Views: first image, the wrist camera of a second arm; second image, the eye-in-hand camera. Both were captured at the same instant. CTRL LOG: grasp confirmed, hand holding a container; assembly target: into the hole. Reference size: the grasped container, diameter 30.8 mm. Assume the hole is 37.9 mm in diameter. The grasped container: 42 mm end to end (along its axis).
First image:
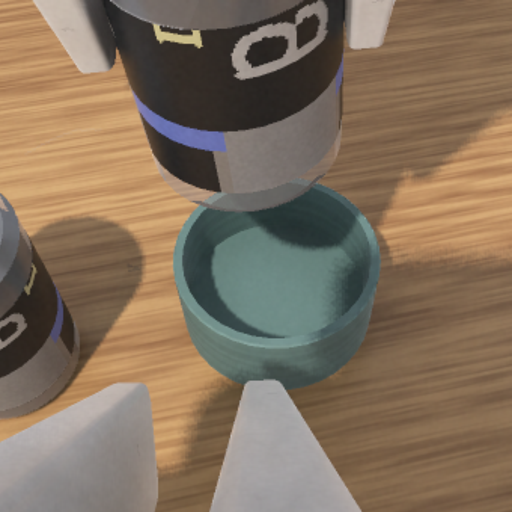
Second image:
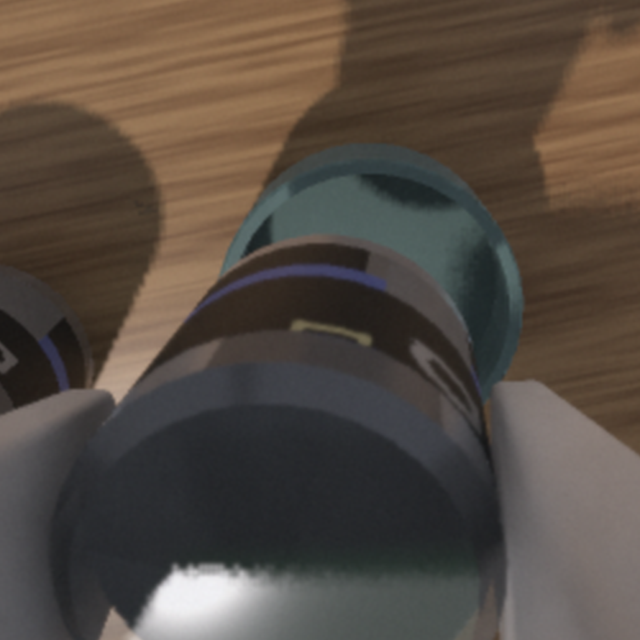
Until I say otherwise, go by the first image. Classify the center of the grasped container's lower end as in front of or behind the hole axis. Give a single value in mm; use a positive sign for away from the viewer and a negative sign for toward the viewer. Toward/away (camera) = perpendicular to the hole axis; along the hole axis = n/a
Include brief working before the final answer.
The first image: leading end at (247, 144), hole at (276, 255)
The second image: leading end at (331, 372), hole at (371, 314)
Let g be the gap along the axis, d the offset away from the first image's camera, and s the offset to the right in the first image
s ≈ -4.5 mm
In the first image it looks 18.0 mm out along the axis: 0.58 g + 0.81 d + 0.02 s = 18.0
In the second image it looks 6.0 mm out along the axis: 0.28 g - 0.96 d + 0.01 s = 6.0
Solving: g = 28.4 mm, d = 2.0 mm
=> 2.0
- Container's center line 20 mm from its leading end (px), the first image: (232, 39)
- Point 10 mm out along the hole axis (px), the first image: (276, 223)
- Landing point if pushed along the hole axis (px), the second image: (337, 302)
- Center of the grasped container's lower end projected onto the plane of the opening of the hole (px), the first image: (254, 248)

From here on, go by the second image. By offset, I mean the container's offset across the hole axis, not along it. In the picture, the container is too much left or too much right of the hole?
Too much left

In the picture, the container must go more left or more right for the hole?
More right
